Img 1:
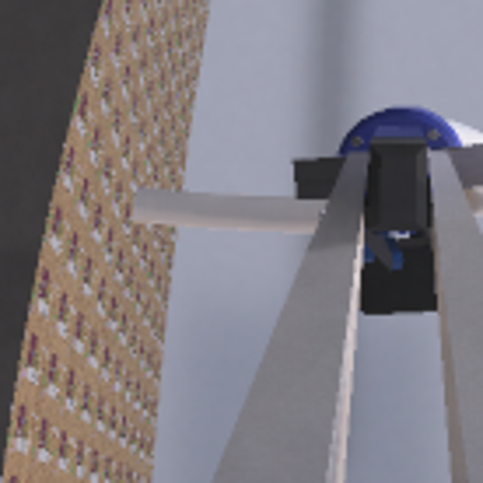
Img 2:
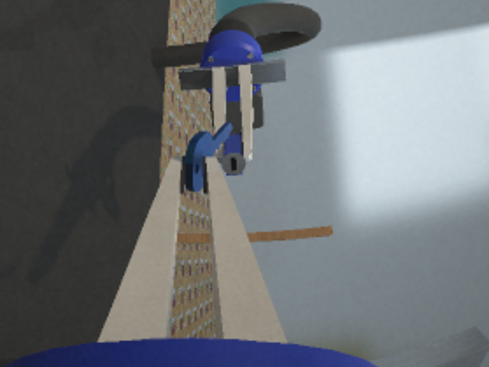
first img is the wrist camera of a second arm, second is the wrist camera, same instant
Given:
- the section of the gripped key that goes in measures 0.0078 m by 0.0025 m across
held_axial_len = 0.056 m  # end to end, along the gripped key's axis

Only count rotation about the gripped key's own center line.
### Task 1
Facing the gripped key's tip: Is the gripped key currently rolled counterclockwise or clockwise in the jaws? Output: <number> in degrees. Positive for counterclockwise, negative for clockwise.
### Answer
-1
